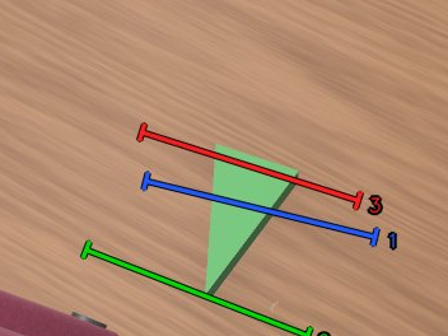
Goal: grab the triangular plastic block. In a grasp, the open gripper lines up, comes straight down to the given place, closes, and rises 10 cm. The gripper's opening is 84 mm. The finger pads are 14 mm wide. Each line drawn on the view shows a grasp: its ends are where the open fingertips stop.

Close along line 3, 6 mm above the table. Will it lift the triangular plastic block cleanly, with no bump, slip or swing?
Yes
